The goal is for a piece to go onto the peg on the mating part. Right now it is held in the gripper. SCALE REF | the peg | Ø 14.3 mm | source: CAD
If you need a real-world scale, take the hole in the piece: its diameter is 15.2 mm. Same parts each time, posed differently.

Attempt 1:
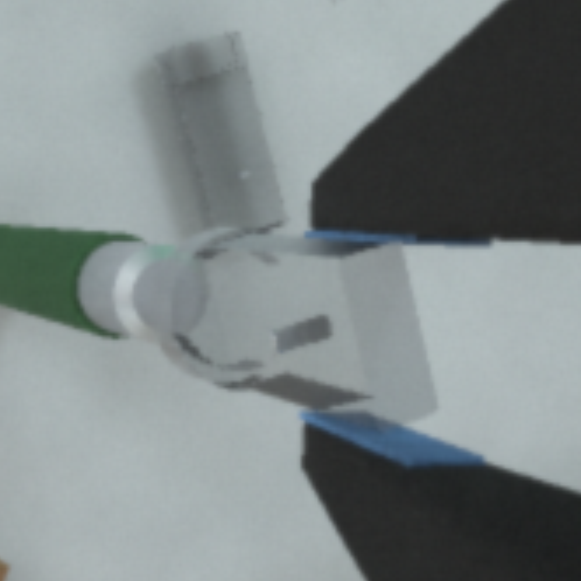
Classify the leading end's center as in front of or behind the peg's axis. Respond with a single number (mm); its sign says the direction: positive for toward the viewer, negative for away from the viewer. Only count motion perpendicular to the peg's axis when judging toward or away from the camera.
0.0
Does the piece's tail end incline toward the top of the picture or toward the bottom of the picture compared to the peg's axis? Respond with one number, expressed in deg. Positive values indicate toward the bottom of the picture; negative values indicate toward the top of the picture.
0

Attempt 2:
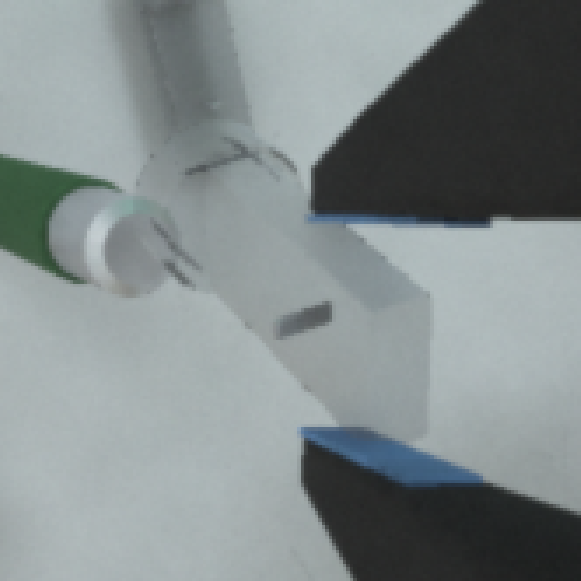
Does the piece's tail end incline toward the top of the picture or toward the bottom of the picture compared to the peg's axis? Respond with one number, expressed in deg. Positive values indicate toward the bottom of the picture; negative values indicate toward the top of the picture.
17

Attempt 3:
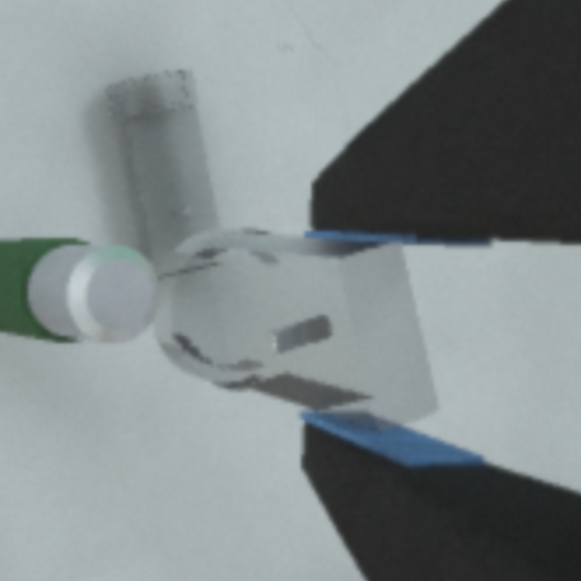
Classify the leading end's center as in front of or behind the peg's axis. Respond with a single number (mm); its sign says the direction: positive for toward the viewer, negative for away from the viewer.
-3.8
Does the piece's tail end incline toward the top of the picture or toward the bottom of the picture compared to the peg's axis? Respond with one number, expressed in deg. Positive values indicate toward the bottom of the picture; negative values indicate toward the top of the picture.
2

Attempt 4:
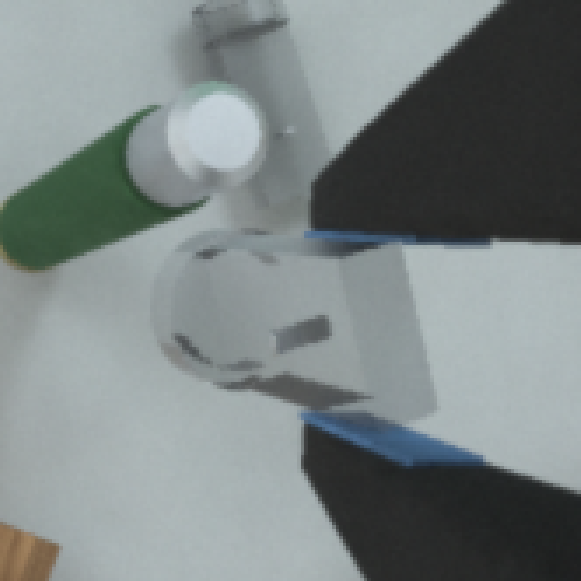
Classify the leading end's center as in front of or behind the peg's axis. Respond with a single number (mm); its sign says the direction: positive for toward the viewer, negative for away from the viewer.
8.9
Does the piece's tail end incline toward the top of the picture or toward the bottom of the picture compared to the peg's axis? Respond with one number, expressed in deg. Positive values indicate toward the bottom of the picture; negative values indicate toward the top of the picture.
8

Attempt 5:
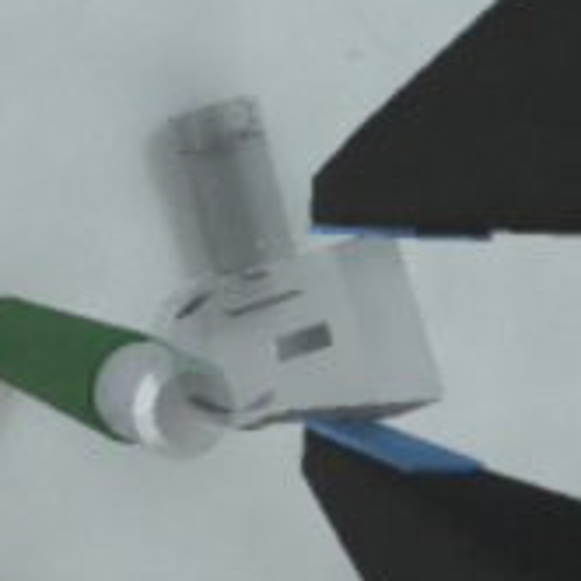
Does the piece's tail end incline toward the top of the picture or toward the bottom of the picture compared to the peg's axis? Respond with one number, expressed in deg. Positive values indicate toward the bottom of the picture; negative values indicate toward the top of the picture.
-9

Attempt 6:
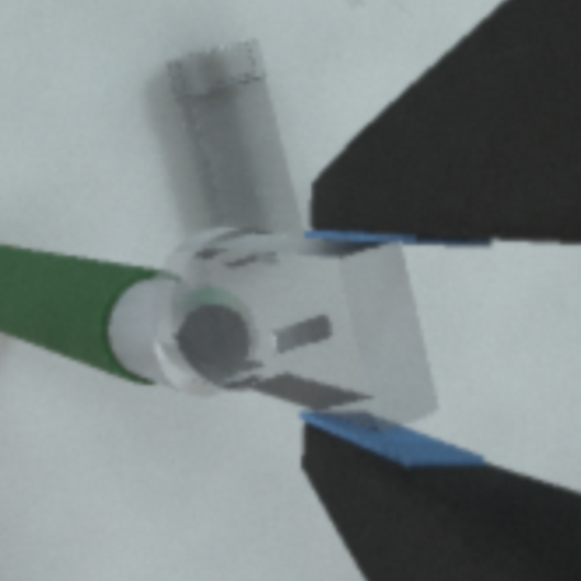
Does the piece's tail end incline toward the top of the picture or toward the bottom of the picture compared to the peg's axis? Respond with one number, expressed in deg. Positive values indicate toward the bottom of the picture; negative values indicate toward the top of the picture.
0

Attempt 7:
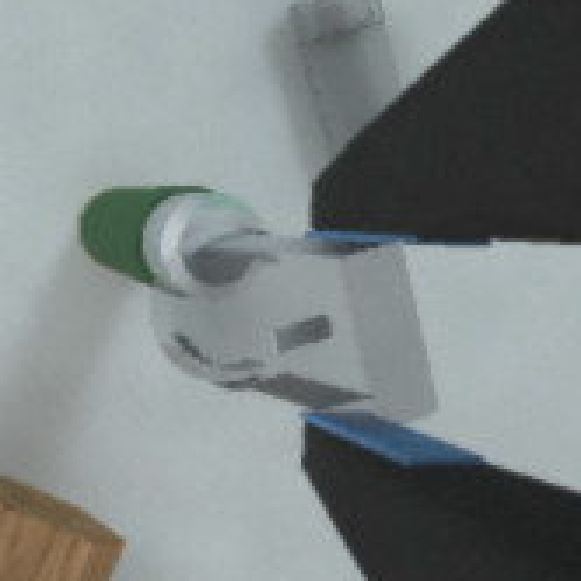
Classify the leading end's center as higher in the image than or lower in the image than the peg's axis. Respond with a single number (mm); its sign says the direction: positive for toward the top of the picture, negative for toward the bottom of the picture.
-7.3
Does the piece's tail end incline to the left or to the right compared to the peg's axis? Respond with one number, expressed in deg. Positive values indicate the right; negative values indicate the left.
11

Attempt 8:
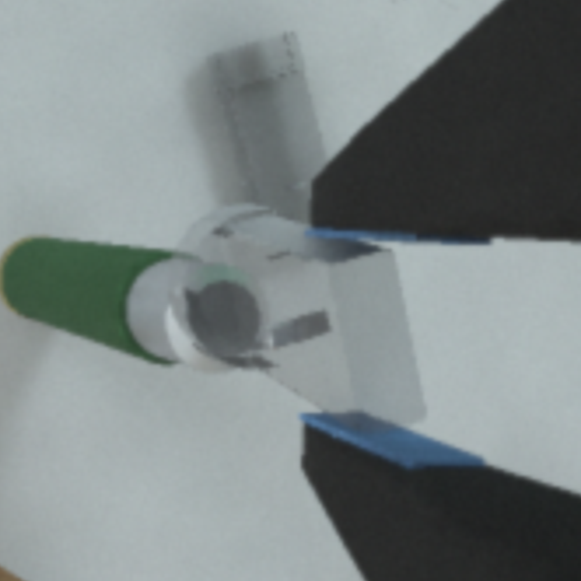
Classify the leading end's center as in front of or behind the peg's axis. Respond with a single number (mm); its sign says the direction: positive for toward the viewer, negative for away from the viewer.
-0.3
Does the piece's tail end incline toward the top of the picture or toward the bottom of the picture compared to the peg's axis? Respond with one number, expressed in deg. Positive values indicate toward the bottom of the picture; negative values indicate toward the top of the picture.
5
